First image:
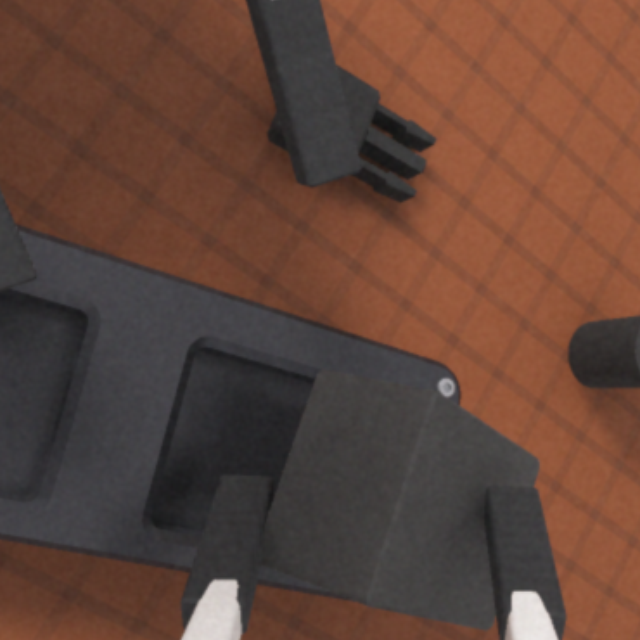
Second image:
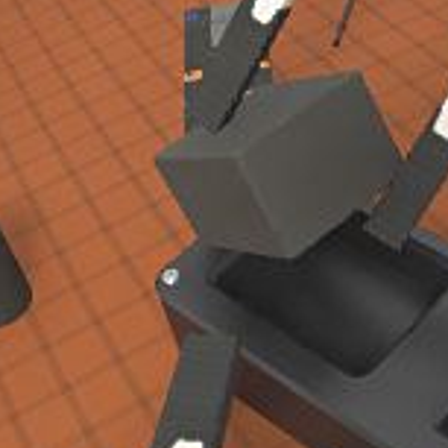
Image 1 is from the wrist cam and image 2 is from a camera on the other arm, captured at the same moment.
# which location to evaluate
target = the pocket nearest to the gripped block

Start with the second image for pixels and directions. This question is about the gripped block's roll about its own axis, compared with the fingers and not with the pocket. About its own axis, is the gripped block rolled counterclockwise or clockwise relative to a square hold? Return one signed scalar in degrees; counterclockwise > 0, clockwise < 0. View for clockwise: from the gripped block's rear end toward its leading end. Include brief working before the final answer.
Across its leading end, its midline runs from (243, 251) to (351, 170)
Square in the fingers, that would run from (265, 249) to (328, 173)
So it's rolled about 27° clockwise
Final answer: -27
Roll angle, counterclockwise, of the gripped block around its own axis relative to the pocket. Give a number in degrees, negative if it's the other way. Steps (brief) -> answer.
Across its leading end, its midline runs from (243, 251) to (351, 170)
Matched to the pocket, that would run from (247, 251) to (347, 170)
So it's rolled about 6° clockwise
Final answer: -6
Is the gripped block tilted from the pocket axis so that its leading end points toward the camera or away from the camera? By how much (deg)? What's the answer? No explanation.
Toward, 25 degrees
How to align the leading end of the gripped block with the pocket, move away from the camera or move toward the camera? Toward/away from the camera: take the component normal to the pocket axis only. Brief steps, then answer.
The second image: leading end at (299, 209), pocket at (332, 273)
The first image: leading end at (356, 490), pocket at (289, 462)
Let g be the gap along the axis, d the offset away from the second image's camera, and s the offset to the right in the second image
s ≈ -5.1 mm
In the second image it looks 15.8 mm out along the axis: 0.66 g + 0.75 d + 0.01 s = 15.8
In the first image it looks 2.5 mm across the axis (down is positive): 0.68 d + 0.74 s = 2.5
Solving: g = 13.5 mm, d = 9.2 mm
Final answer: Toward
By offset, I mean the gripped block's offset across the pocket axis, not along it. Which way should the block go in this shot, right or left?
It should go right.
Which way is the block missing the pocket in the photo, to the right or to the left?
It's missing it to the left.
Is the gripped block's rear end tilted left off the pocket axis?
Yes
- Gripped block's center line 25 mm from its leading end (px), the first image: (466, 522)
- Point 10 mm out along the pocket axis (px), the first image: (305, 466)
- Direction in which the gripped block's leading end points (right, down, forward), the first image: [-0.81, -0.17, 0.56]
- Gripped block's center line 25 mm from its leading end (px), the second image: (248, 116)
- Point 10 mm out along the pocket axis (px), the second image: (327, 244)
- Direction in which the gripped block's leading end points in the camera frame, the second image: [0.42, 0.82, 0.39]
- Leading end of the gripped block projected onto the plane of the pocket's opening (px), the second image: (306, 248)
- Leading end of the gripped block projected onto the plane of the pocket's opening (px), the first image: (331, 484)
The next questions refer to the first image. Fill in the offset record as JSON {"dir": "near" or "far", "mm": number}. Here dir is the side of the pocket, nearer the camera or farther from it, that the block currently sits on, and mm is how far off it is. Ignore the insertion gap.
{"dir": "far", "mm": 10.3}
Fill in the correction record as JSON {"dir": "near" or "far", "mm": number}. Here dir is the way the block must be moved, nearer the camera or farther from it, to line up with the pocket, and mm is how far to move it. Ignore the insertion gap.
{"dir": "near", "mm": 10.3}
